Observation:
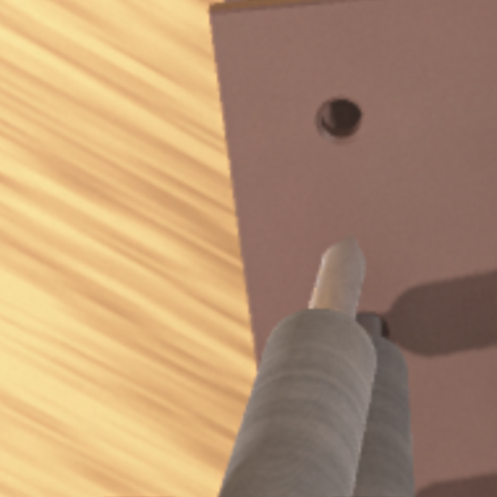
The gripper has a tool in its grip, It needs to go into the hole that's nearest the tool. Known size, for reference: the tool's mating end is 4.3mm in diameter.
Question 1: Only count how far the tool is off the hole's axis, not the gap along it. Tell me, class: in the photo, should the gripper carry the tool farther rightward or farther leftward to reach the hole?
It should carry it farther leftward.
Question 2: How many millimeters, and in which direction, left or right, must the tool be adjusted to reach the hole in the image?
1.1 mm, left
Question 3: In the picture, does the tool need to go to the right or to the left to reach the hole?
It needs to go to the left.
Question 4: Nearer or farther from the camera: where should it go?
nearer
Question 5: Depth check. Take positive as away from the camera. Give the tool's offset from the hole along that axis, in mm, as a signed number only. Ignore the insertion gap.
+4.2
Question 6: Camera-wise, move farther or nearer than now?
Nearer
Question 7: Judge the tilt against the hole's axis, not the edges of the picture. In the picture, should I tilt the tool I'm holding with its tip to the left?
Yes
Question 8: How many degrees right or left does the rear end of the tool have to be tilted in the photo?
6° right.
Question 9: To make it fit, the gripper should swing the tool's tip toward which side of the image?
Left
